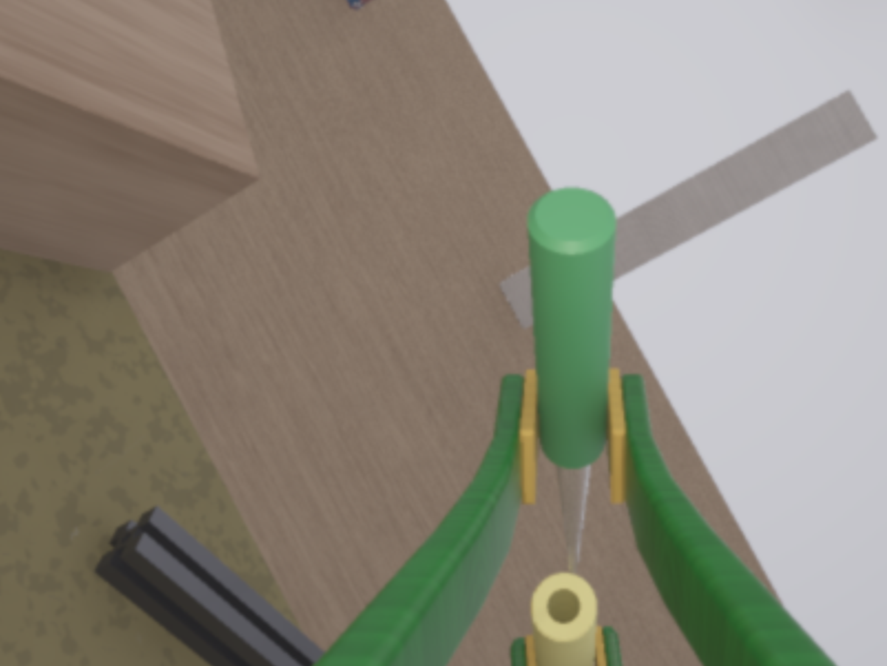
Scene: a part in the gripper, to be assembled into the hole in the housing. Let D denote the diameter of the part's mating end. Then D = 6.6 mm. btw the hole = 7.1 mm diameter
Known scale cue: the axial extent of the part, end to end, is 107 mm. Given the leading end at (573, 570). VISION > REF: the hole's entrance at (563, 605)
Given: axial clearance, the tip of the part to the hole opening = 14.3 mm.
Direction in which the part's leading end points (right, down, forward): [0.00, 0.70, 0.71]
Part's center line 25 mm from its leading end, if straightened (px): (573, 516)
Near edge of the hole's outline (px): (563, 623)
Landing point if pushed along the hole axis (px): (573, 597)
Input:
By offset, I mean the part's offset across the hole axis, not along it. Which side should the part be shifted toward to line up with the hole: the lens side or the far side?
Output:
the lens side
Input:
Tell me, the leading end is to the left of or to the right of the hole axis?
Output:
Right
